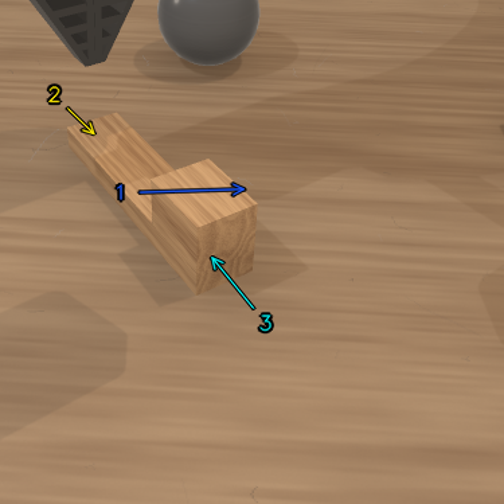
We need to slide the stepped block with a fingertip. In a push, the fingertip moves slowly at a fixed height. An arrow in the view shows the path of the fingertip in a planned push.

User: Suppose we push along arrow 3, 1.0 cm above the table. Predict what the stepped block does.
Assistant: It slides along with almost no turn.
